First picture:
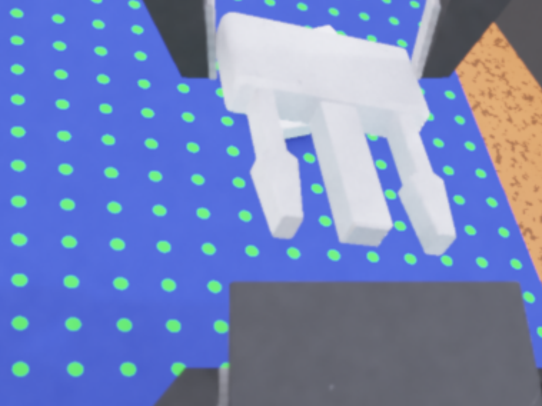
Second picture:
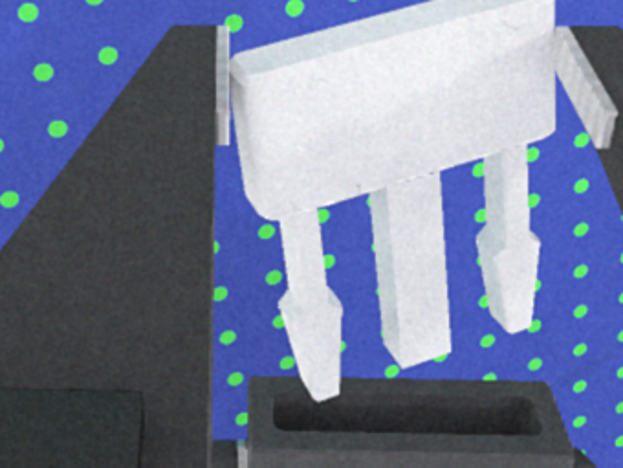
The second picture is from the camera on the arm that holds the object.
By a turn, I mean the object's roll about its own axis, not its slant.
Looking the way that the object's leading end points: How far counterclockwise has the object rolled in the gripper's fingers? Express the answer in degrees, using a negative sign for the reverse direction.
19

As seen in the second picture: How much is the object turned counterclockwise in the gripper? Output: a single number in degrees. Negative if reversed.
19

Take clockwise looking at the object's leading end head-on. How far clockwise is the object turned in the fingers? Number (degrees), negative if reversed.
19
